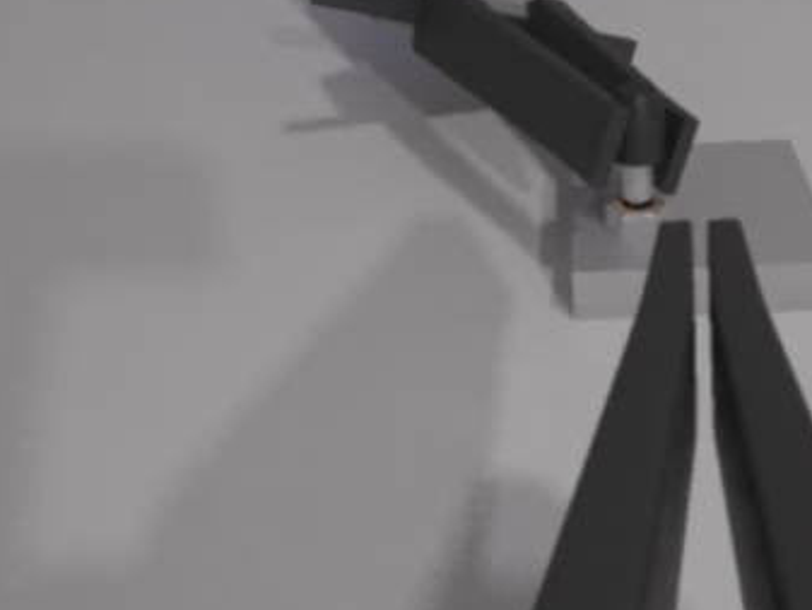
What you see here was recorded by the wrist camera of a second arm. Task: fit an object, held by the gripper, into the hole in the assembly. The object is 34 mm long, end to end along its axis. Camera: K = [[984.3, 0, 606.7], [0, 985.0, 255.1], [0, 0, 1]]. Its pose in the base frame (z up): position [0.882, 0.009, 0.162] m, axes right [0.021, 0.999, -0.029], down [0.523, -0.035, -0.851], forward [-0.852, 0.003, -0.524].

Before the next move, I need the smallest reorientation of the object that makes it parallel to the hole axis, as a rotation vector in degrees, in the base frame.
[0, -1, 0]

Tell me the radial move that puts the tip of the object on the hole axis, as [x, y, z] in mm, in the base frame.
[0.0, 0.0, 0.0]

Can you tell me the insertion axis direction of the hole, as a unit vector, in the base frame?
[0.00, 0.00, -1.00]

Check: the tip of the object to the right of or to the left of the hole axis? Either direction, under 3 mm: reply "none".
none

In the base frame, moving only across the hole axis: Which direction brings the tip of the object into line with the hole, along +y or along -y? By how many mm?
0 mm

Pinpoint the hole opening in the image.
[637, 202]

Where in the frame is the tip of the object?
[637, 198]

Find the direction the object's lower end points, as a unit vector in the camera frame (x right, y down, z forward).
[0.02, 0.85, 0.53]

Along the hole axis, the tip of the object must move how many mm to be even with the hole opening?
1 mm

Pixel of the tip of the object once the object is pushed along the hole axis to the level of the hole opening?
[637, 202]
